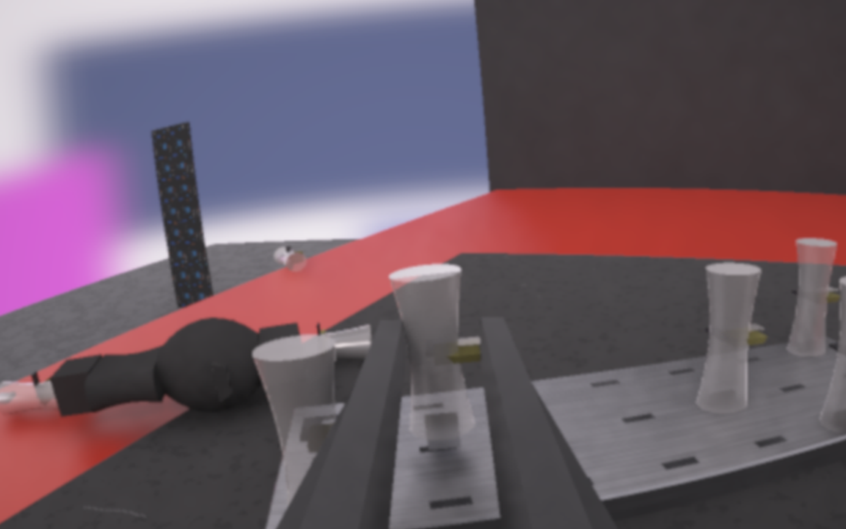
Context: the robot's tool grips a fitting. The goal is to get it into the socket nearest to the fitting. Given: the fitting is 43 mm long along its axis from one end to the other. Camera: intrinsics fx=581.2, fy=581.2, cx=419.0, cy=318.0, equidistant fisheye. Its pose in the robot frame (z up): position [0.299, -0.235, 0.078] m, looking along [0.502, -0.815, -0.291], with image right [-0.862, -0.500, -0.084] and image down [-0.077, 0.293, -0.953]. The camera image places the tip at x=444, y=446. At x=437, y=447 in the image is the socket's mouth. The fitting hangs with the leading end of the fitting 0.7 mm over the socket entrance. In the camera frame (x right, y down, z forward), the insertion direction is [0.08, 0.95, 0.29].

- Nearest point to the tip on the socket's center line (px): x=437, y=445

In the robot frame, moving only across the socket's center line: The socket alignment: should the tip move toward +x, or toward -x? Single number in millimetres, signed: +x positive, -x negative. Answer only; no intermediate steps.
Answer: 2

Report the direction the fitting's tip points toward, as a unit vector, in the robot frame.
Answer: [-0.01, -0.04, -1.00]

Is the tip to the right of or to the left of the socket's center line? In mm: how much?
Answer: Right, 2 mm

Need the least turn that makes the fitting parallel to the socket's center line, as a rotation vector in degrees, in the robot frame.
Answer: [2, -1, 0]
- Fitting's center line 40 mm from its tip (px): x=426, y=286
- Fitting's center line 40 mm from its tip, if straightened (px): x=431, y=284

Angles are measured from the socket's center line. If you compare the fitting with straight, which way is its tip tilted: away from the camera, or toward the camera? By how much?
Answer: Away from the camera, 2 degrees
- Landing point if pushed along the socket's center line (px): x=444, y=449
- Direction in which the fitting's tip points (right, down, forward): [0.11, 0.94, 0.32]

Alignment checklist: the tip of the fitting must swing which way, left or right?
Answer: left

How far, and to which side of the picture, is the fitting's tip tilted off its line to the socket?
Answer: 2° to the right
